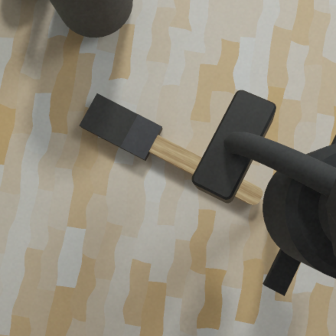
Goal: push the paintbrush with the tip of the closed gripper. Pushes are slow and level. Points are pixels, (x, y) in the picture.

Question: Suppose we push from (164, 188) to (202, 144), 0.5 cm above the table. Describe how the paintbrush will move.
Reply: It slides, and turns counterclockwise by about 20° (seen from above).
